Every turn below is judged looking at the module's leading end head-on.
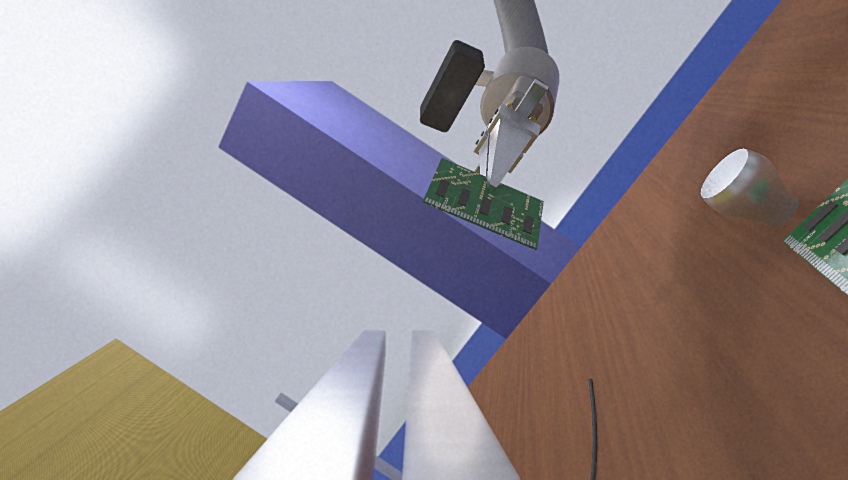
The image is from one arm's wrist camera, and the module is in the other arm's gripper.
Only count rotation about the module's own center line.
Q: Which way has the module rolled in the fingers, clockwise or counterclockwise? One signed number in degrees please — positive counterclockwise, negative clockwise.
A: +7
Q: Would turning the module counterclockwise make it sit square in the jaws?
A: no
